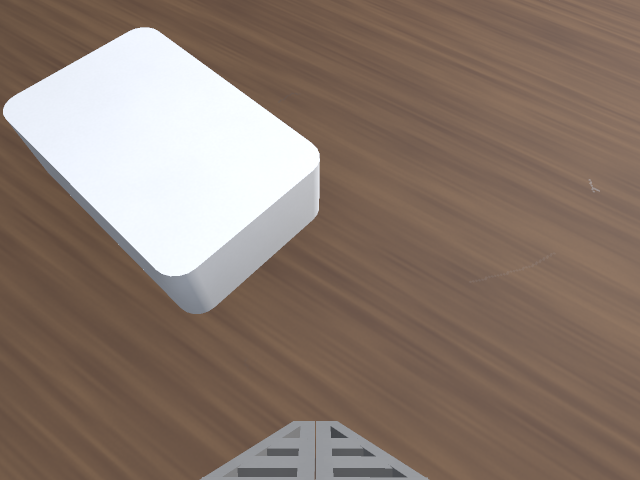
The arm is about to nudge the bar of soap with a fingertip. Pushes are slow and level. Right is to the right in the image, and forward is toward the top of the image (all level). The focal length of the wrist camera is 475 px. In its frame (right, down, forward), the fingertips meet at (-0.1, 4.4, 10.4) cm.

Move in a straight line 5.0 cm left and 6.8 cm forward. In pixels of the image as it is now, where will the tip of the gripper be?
(142, 188)

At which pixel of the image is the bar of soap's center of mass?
(168, 158)

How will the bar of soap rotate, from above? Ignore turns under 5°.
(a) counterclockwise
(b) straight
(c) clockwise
c
